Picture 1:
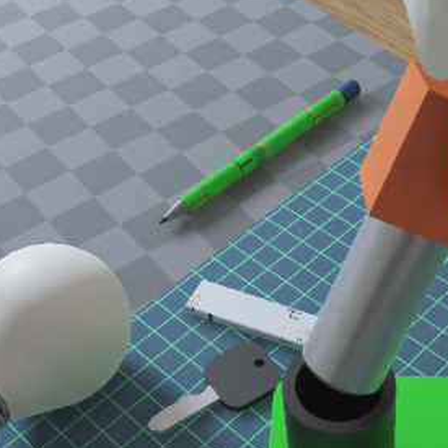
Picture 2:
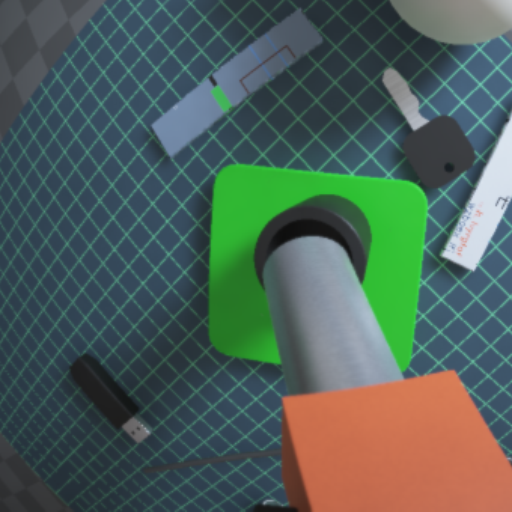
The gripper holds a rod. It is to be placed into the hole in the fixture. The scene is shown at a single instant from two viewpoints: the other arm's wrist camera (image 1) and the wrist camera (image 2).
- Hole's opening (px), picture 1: [338, 384]
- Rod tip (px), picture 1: [338, 372]
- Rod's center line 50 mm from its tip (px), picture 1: [411, 225]
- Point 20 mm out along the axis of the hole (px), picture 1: [337, 341]
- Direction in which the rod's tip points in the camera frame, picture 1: [-0.38, 0.87, 0.31]
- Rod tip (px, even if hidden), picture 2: [305, 267]
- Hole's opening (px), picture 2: [308, 262]
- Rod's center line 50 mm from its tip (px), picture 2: [356, 416]
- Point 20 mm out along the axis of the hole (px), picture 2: [295, 280]
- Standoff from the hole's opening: 6 mm
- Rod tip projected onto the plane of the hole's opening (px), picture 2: [309, 263]
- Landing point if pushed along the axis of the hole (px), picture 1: [339, 384]

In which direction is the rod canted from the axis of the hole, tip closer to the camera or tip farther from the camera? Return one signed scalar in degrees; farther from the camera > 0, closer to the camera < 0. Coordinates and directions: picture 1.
-22.7

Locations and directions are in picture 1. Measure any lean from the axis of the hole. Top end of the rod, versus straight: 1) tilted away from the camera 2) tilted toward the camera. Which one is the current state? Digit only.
1

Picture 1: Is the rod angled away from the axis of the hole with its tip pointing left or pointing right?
Left

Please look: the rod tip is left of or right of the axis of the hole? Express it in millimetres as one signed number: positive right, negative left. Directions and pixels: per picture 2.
0

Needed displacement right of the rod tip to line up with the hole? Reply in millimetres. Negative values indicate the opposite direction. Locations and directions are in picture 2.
0
